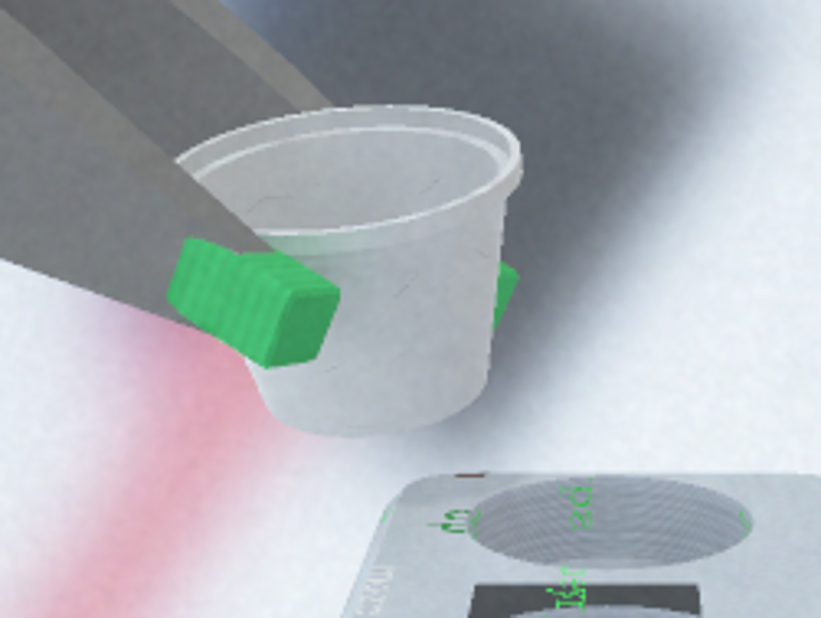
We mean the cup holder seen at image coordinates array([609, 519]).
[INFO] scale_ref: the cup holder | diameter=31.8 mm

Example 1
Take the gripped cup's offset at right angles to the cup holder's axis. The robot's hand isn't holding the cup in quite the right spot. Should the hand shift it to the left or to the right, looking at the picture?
It should shift it to the right.
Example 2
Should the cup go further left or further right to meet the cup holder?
right
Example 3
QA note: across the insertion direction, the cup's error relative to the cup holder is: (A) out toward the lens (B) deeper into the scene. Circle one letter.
B
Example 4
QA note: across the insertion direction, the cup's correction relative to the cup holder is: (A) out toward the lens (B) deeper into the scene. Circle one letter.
A
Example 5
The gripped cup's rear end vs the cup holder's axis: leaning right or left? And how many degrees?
Left, 4.3°
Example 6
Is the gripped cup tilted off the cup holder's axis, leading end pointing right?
Yes
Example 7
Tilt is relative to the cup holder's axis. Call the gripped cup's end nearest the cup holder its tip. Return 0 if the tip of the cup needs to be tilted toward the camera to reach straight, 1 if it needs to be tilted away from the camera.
0
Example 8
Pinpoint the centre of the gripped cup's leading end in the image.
(376, 385)
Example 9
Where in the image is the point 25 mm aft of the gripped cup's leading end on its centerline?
(339, 166)
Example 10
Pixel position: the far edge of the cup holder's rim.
(599, 476)
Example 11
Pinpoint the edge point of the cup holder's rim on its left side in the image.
(465, 523)
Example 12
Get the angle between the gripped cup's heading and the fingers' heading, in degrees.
66.7°
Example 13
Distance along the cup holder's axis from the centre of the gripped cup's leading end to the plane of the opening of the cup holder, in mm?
9.6 mm
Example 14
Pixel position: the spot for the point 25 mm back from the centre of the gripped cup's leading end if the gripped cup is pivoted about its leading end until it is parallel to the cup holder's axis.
(359, 154)
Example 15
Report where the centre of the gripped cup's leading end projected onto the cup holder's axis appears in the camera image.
(609, 432)
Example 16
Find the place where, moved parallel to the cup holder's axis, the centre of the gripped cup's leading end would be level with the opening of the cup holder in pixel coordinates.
(383, 465)
